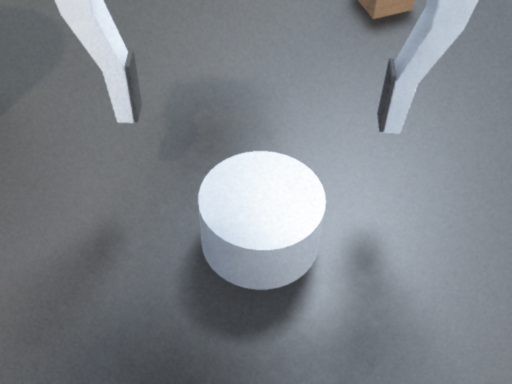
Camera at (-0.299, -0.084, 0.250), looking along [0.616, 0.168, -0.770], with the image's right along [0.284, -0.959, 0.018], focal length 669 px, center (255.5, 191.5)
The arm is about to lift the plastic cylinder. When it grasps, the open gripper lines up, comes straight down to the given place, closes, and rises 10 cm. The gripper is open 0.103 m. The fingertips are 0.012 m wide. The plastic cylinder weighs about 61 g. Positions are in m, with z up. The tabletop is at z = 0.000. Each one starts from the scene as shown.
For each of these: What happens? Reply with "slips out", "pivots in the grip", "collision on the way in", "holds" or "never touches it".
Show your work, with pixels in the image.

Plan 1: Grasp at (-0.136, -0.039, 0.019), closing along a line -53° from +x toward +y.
Open fingertips: (134, 267) and (361, 201)
Their height above the table: 0.019 m
Way in: clear.
The fingers overlap it by 0.011 m from their tips.
Width at the pads: 0.053 m
Once gripped, the pads press on it about 10° from head-on.
Weight: about 61 g
Center of mass: (261, 219), 0.009 m horizontally from the middle of where it's gripped
The pads can hold that.
Answer: holds

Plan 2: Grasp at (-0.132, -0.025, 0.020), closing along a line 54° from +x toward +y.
Open fingertips: (161, 146) and (300, 300)
Their height above the table: 0.020 m
Way in: clear.
The fingers overlap it by 0.009 m from their tips.
Width at the pads: 0.049 m
Once gripped, the pads press on it about 20° from head-on.
Weight: about 61 g
Center of mass: (261, 219), 0.014 m horizontally from the middle of where it's gripped
The pads can hold that.
Answer: holds
